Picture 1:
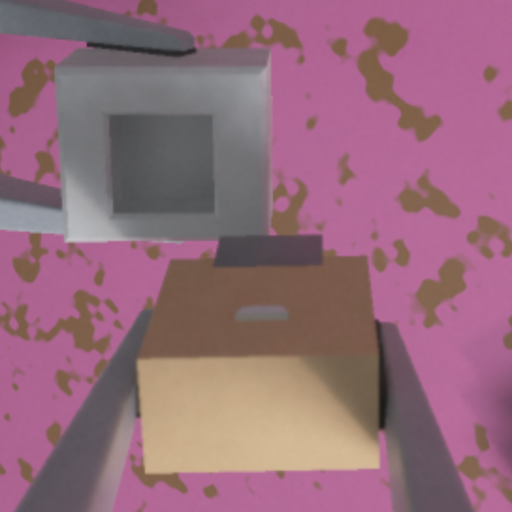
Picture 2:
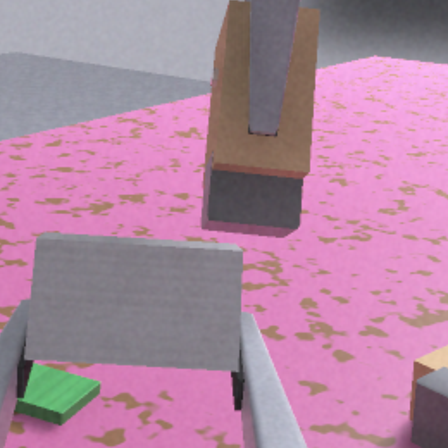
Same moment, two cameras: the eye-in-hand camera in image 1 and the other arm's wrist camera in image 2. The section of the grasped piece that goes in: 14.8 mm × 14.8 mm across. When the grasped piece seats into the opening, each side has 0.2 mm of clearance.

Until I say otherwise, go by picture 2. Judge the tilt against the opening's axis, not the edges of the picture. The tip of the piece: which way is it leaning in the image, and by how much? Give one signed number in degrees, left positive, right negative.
2°
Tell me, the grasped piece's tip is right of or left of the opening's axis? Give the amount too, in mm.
15 mm right
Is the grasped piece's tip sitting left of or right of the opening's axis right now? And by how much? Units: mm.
15 mm right
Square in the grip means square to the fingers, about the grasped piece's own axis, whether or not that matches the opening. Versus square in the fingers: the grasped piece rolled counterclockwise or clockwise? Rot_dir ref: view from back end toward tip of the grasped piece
Counterclockwise
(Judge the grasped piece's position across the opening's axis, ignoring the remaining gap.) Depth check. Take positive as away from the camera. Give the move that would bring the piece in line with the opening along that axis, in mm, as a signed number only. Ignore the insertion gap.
-17
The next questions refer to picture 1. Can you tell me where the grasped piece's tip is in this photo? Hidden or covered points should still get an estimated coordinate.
(273, 280)
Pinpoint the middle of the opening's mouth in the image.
(161, 166)
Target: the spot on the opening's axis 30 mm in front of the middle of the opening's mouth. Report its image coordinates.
(124, 240)
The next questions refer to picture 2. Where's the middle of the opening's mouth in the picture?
(150, 248)
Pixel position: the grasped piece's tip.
(247, 229)
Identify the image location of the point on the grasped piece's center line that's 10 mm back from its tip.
(252, 169)
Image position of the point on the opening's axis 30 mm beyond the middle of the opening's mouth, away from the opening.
(163, 51)
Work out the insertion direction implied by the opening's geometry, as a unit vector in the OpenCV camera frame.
[-0.06, 0.96, -0.26]
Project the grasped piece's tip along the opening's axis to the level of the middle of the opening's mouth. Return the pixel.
(246, 263)
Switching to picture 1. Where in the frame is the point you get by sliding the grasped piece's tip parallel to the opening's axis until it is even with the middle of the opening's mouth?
(274, 265)
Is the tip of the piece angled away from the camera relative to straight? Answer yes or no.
no
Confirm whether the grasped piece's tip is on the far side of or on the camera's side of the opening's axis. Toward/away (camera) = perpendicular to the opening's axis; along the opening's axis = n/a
Far side
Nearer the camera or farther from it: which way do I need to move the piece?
Nearer the camera.
